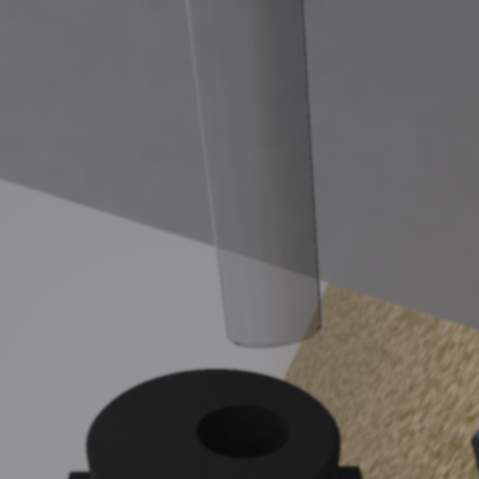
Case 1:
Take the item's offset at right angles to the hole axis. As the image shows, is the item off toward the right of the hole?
Yes

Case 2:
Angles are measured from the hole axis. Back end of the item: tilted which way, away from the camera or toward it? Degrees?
Away from the camera, 9°

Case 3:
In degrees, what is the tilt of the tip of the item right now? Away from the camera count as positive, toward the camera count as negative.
-9°

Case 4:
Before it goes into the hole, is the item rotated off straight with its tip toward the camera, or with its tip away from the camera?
It's rotated with its tip toward the camera.

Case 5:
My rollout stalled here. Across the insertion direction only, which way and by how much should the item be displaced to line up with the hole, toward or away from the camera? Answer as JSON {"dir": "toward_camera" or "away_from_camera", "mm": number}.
{"dir": "toward_camera", "mm": 1.4}

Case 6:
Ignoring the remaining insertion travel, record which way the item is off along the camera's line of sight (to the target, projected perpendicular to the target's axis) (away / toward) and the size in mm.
Away, 1.4 mm

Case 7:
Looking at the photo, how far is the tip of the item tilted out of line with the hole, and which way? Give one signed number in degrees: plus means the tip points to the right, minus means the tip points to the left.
7°

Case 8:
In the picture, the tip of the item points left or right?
right

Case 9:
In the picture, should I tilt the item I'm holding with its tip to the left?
Yes
